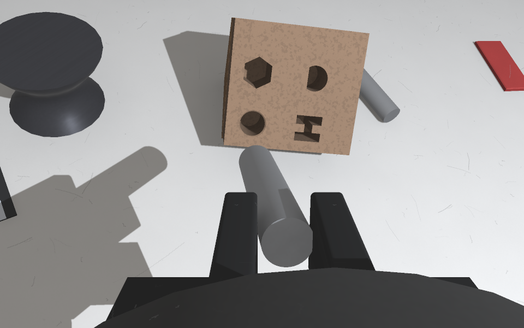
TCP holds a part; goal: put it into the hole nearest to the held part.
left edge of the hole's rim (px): (239, 124)
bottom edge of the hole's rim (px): (252, 136)
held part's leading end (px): (255, 161)
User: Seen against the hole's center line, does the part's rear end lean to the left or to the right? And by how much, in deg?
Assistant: right, 1.2°
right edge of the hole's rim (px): (264, 123)
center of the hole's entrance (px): (252, 123)
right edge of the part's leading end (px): (272, 161)
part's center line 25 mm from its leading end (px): (264, 182)
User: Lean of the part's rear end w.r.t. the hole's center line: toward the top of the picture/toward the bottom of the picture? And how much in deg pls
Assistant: up, 0.5°
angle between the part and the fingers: 7.1°
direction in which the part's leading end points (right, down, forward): [-0.12, -0.28, 0.95]
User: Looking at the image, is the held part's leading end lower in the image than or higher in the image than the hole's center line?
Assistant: higher
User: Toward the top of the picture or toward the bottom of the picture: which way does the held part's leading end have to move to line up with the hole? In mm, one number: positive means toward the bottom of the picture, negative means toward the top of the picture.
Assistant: 2
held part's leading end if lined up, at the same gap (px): (269, 166)
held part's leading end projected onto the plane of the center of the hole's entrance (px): (242, 120)
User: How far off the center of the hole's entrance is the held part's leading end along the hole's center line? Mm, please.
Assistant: Hard to tell when looking along the axis: roughly 58 to 85 mm. A side view would settle it.
